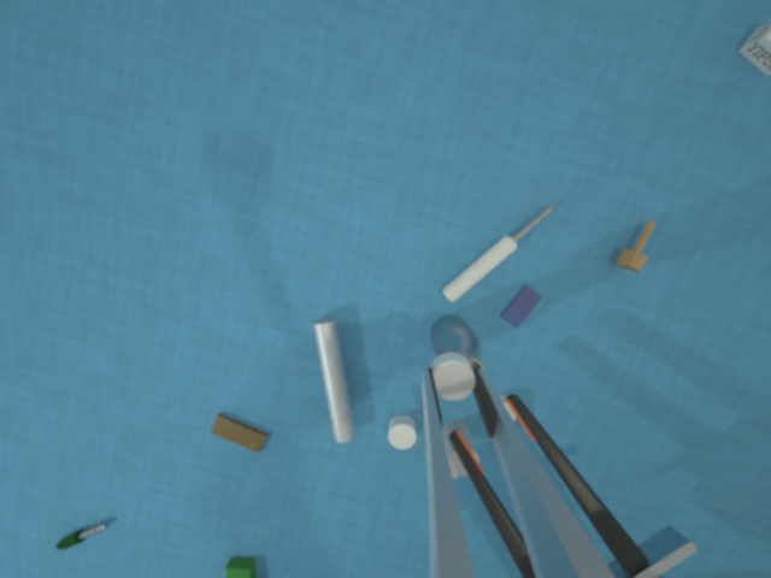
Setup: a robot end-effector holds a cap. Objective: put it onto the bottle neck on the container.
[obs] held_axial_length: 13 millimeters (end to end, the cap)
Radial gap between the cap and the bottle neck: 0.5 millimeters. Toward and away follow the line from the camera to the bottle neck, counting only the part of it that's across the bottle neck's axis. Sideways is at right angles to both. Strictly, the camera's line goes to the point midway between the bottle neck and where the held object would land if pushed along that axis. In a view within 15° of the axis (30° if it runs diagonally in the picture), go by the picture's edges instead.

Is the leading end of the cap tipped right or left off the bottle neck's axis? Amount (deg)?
Right, 3 degrees
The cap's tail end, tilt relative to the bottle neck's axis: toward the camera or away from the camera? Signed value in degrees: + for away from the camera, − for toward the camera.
-3
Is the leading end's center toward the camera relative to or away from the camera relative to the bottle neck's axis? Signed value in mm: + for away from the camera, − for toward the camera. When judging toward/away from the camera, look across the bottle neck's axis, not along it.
-6.7
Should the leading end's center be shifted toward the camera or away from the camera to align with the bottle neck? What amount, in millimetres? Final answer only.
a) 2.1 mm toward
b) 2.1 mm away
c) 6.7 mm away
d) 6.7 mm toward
c
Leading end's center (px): [451, 371]
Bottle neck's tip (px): [469, 373]
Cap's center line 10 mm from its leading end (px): [452, 378]
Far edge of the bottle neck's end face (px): [475, 386]
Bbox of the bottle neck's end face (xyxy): [453, 357, 485, 388]
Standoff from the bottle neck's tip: 2.3 mm
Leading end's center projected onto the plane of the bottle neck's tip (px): [450, 369]
